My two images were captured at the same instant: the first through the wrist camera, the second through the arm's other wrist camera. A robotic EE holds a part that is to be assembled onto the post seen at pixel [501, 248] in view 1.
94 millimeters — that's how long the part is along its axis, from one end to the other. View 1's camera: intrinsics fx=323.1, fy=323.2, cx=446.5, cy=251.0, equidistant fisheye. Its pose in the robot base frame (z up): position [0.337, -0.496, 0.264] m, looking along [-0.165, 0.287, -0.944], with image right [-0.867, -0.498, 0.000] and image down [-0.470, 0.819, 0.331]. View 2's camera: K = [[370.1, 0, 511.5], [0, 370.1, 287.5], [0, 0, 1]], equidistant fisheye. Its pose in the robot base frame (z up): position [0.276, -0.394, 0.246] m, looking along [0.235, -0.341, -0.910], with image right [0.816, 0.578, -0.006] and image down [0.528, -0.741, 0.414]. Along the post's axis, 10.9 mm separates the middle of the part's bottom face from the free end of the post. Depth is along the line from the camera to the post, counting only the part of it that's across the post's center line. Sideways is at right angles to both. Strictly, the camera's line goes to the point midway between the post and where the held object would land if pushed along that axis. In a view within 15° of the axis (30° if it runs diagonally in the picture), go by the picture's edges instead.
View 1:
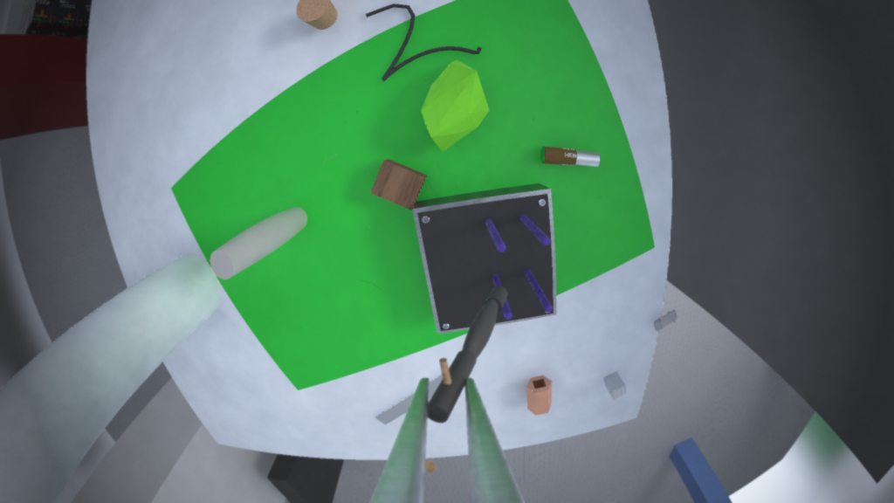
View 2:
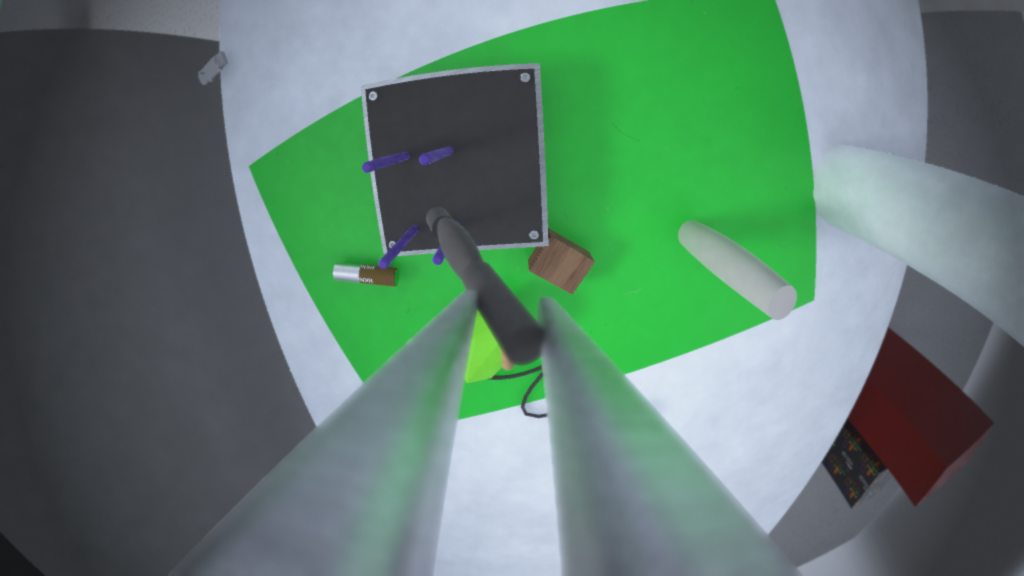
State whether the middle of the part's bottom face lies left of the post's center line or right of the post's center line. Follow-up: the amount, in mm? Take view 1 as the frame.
left, 10 mm
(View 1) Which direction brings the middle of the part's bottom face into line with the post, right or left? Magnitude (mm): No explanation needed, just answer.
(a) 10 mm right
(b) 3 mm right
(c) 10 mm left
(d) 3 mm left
a
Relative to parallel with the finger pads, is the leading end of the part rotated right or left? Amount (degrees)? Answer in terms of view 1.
right, 20.7°
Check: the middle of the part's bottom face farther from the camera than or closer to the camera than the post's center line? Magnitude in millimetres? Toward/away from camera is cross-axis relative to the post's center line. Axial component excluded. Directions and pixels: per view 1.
farther, 20 mm
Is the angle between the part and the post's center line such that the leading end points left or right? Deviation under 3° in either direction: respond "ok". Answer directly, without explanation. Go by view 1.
right
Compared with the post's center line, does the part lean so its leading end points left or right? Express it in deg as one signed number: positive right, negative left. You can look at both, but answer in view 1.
19.2
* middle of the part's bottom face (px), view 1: [499, 293]
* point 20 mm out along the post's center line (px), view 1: [508, 261]
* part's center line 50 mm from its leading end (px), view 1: [474, 342]
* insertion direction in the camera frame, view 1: [0.00, -0.33, 0.94]
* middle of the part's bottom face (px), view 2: [437, 217]
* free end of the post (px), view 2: [437, 260]
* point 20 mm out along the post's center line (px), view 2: [427, 278]
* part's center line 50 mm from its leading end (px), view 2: [466, 260]
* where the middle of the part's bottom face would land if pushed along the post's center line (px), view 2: [442, 211]
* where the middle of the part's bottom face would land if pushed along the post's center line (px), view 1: [496, 284]
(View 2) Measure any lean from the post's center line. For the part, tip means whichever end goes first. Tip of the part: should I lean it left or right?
Right.
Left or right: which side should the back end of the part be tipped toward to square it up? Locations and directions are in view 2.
Left
